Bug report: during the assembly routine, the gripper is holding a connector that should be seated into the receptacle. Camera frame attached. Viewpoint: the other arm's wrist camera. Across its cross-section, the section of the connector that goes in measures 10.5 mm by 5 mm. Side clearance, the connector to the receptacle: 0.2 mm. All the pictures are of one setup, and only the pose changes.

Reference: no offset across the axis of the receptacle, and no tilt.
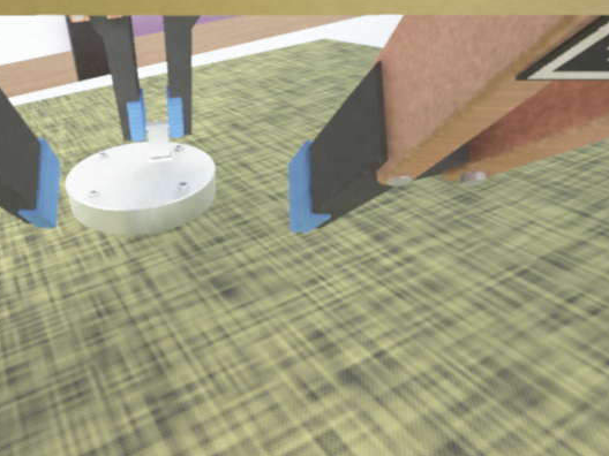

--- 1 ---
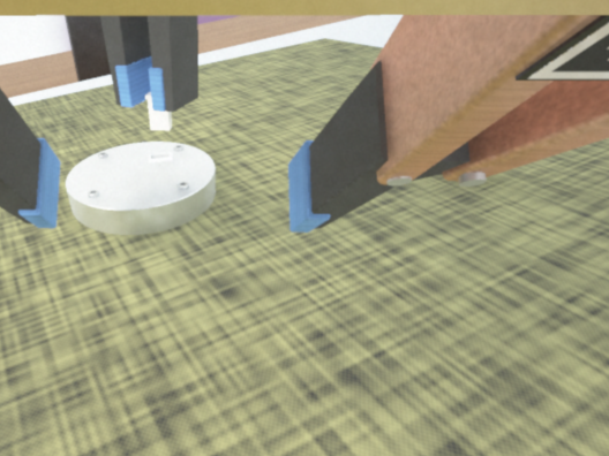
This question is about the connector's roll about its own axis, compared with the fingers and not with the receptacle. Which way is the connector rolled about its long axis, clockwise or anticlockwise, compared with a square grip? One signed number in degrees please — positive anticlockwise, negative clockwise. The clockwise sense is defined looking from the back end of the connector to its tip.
17.6
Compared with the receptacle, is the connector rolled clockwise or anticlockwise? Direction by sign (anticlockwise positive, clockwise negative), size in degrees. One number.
-18.4
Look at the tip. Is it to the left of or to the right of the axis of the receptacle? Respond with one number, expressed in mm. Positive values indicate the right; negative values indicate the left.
2.0
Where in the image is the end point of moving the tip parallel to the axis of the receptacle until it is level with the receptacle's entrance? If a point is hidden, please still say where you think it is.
[164, 156]

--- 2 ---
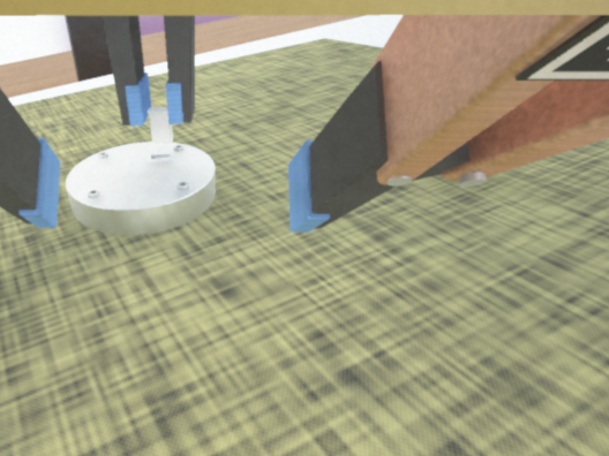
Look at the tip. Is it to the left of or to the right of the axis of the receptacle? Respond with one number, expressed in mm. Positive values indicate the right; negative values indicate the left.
2.0
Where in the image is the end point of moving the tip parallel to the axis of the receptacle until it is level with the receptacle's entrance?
[164, 155]

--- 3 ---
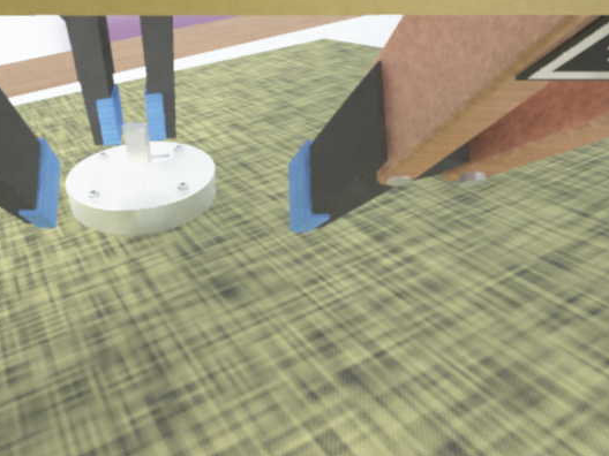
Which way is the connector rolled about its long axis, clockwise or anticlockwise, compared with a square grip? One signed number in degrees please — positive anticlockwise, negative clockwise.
-24.9
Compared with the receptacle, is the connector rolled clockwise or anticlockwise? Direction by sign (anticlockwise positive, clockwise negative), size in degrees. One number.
-24.9
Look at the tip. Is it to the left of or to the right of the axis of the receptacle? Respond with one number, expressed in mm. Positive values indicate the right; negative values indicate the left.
-10.5
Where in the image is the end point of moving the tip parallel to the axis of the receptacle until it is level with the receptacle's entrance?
[143, 185]

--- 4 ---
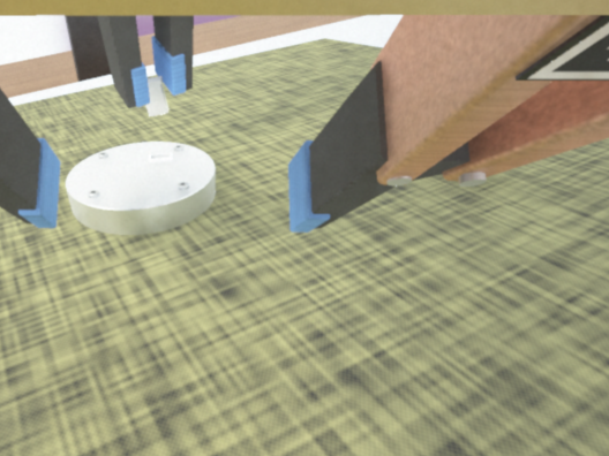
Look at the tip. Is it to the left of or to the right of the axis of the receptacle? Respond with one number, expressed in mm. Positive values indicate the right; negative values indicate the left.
1.6
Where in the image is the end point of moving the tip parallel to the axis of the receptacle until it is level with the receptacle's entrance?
[162, 149]

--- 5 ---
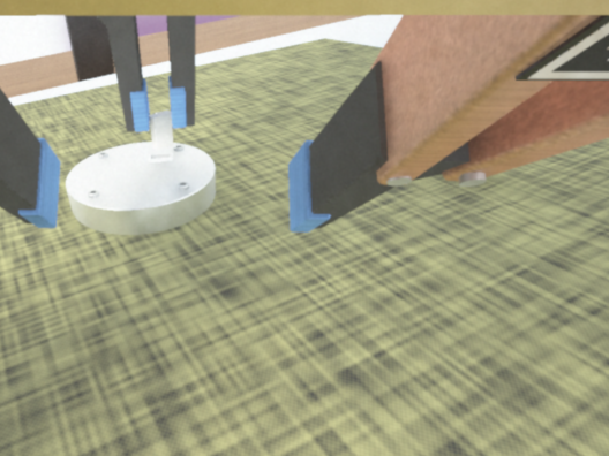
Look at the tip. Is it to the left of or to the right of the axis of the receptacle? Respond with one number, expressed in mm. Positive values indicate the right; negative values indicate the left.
2.0
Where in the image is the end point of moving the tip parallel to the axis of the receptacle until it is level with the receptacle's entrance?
[164, 155]

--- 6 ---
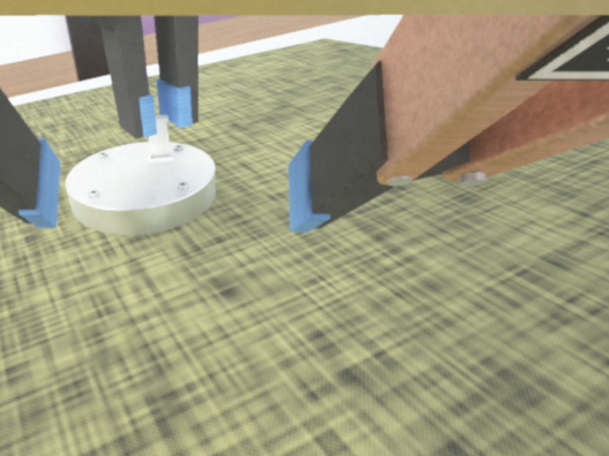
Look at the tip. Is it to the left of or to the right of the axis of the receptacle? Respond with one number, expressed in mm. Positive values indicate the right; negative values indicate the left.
0.0
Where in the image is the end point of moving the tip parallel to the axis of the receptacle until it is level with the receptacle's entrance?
[160, 156]

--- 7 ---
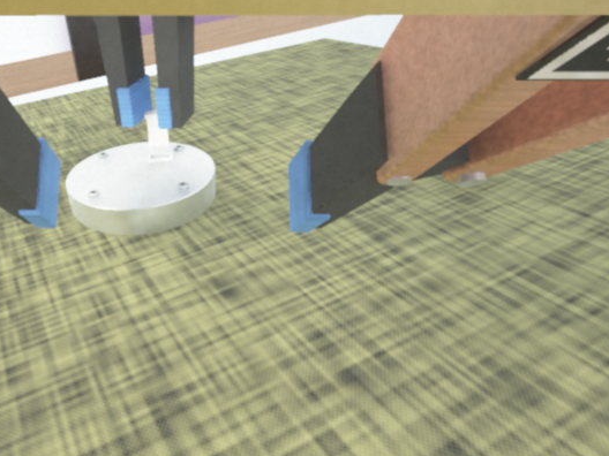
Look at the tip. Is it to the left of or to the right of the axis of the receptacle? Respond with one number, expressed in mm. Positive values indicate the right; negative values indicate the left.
0.0
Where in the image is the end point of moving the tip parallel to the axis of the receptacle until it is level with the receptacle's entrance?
[160, 156]
